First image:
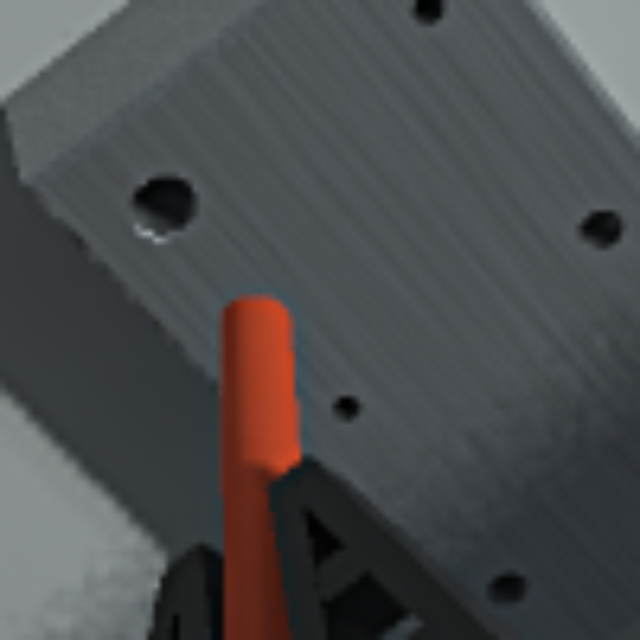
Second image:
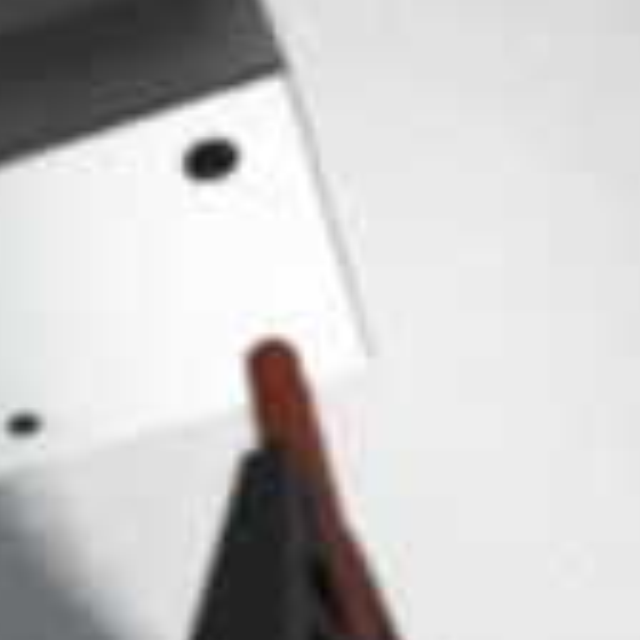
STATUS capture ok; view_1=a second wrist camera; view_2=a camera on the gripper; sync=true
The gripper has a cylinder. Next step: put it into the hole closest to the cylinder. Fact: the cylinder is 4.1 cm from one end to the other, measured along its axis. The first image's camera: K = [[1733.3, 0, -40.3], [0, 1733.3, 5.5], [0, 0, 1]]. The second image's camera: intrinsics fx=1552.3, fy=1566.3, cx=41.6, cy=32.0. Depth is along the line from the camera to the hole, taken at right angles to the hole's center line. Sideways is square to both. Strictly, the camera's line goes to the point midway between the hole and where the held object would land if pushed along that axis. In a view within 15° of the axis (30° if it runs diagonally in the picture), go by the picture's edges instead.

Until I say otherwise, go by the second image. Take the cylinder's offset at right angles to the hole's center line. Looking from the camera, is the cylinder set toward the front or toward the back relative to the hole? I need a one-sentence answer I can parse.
It is set toward the back.
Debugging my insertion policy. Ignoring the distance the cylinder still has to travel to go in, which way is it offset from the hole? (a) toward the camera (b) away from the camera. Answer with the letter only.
b
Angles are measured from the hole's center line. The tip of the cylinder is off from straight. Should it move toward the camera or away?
toward
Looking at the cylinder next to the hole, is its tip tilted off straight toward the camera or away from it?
Its tip is tilted off away from the camera.
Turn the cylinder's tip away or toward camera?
toward
